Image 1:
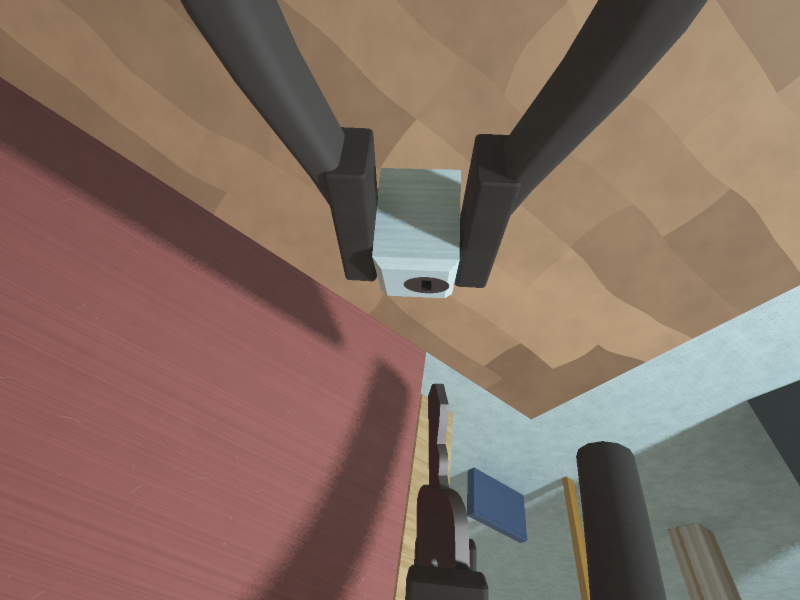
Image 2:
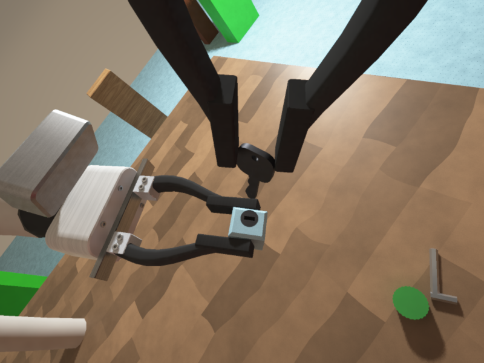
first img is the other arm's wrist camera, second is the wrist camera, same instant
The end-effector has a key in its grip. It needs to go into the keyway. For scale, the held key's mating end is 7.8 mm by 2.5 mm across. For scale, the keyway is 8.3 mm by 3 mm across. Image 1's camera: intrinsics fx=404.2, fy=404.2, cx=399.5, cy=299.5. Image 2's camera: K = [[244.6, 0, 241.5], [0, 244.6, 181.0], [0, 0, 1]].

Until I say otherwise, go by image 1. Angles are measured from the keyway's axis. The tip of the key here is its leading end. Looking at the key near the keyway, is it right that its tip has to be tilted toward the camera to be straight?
No

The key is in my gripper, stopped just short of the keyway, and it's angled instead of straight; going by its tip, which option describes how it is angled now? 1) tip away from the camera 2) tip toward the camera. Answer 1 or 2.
2

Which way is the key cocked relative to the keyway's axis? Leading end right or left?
left

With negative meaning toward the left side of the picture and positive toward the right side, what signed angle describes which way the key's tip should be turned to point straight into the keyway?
+3.0°

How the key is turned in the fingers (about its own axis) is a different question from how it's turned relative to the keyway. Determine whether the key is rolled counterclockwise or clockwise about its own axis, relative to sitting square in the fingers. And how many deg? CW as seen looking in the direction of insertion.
clockwise, 26.4°

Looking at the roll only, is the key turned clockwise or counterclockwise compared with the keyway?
clockwise

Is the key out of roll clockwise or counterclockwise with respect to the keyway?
clockwise

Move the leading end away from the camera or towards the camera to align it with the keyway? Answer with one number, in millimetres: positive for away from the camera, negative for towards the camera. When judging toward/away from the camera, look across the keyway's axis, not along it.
0.3
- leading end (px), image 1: [437, 383]
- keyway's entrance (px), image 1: [426, 285]
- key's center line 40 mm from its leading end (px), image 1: [440, 548]
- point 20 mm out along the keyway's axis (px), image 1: [423, 351]
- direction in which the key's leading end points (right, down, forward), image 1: [0.01, -0.96, 0.27]
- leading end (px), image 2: [250, 196]
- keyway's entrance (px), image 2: [249, 218]
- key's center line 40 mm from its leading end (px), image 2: [255, 160]
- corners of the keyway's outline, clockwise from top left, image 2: [244, 215], [255, 217], [254, 220], [243, 219]
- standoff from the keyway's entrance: 28.8 mm
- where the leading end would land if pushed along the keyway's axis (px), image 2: [249, 212]
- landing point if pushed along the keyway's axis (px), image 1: [441, 285]
